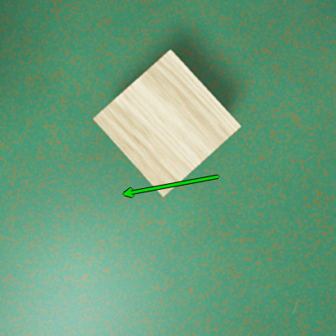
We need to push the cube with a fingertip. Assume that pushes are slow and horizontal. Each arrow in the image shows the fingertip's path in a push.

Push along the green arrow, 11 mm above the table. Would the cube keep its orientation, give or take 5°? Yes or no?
No
